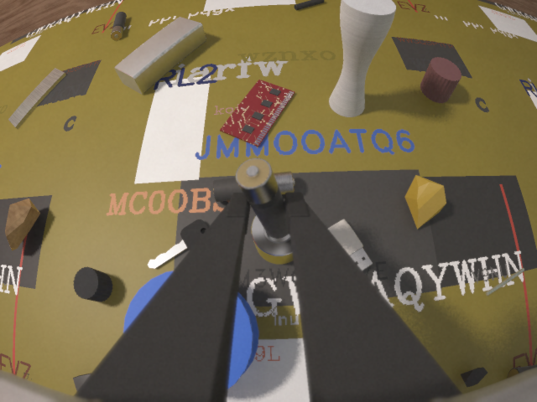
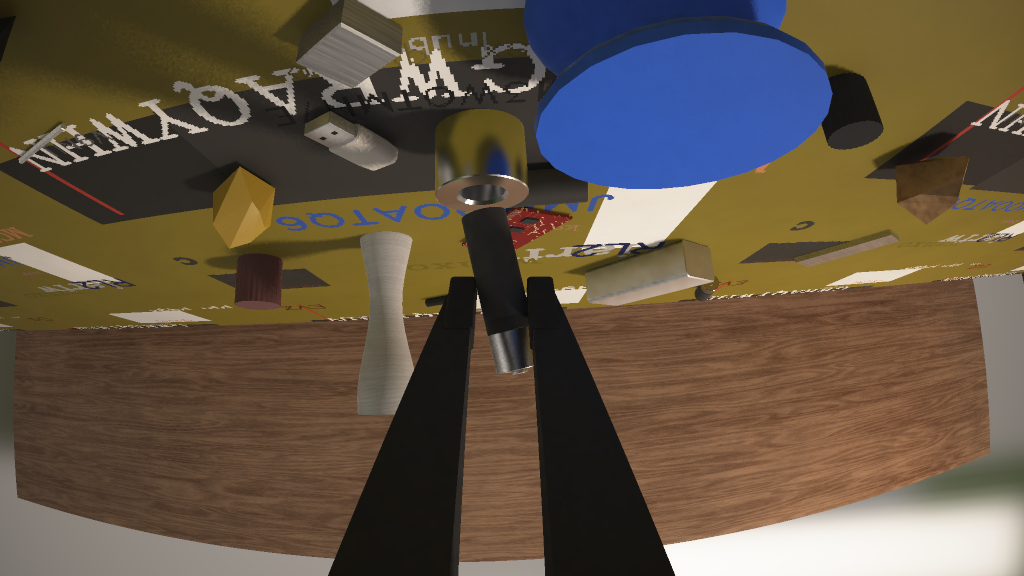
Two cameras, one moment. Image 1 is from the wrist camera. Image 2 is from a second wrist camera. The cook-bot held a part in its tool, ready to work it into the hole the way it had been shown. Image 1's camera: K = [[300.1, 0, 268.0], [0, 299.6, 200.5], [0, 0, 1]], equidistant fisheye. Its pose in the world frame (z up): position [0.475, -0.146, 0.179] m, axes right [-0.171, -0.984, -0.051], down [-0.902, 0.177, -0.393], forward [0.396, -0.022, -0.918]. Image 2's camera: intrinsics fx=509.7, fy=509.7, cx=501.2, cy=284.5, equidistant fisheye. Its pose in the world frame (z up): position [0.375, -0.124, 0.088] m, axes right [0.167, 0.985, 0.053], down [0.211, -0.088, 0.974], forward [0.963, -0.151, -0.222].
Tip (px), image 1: (278, 226)
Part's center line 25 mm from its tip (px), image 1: (267, 203)
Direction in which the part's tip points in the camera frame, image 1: [0.22, 0.48, 0.85]
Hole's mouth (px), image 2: (482, 195)
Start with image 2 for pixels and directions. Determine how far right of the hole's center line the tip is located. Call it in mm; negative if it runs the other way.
0
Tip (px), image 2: (483, 213)
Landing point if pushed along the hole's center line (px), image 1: (279, 230)
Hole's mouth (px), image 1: (279, 228)
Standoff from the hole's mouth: 7 mm
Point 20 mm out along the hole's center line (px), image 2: (484, 254)
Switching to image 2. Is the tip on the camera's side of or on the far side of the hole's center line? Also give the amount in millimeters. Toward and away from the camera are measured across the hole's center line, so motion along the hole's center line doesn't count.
1 mm to the camera's side
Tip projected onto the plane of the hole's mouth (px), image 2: (482, 194)
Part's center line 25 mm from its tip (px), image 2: (500, 290)
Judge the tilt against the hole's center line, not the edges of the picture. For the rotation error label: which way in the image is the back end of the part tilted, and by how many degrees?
Right, 10.2°
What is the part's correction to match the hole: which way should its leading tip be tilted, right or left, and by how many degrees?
Right, 10.2 degrees
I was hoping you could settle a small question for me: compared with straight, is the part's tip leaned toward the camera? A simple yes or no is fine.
Yes
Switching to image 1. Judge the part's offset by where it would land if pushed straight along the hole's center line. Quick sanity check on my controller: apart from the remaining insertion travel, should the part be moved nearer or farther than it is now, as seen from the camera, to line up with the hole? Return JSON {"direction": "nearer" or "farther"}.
{"direction": "farther"}
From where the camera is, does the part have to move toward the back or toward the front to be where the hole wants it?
back
